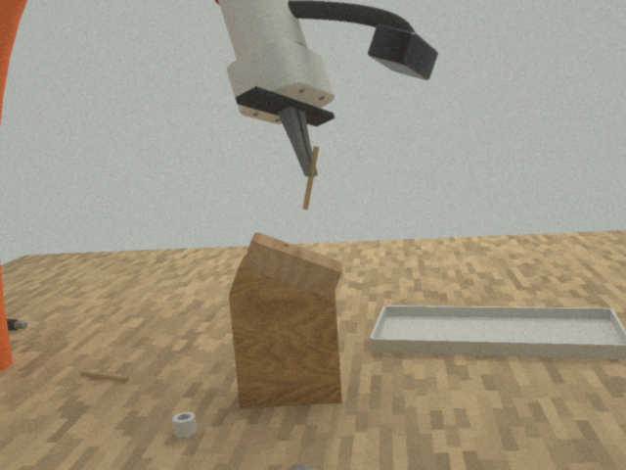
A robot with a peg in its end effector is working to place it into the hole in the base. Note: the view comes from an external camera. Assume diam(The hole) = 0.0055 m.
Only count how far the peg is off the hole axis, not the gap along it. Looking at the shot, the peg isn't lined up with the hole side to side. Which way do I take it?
Left
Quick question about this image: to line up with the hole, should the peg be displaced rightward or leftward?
It should be displaced leftward.
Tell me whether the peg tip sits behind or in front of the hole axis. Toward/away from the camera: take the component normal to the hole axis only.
behind
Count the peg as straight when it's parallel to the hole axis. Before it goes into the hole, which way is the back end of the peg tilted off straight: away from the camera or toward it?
The back end is tilted 6° toward the camera.
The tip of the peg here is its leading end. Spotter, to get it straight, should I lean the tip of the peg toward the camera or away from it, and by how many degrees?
Toward the camera, 6°
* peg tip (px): [305, 209]
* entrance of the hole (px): [286, 245]
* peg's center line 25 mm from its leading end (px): [310, 179]
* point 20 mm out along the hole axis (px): [295, 221]
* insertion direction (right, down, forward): [-0.34, 0.92, 0.19]
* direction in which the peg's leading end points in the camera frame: [-0.17, 0.94, 0.30]
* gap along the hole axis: 0.027 m
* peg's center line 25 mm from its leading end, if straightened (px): [315, 180]
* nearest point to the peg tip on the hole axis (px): [297, 213]
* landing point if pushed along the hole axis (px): [294, 239]
